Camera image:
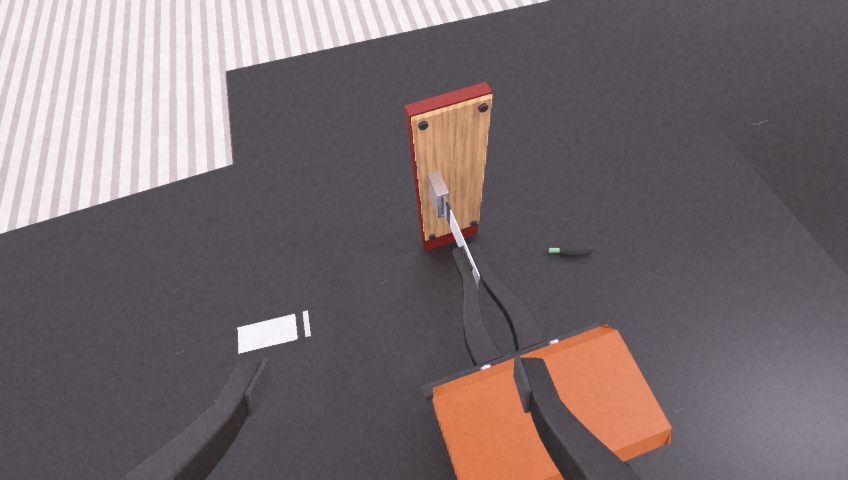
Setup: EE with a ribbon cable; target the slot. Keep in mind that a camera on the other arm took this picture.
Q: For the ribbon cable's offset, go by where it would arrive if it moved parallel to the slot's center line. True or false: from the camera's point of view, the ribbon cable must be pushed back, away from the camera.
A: True

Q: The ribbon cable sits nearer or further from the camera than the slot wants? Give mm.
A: Nearer, 3.7 mm.

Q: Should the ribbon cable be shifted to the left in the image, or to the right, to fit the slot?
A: It should be shifted to the left.

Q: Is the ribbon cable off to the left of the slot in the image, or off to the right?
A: It's off to the right.

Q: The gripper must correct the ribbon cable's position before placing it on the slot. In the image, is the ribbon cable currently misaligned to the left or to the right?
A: To the right
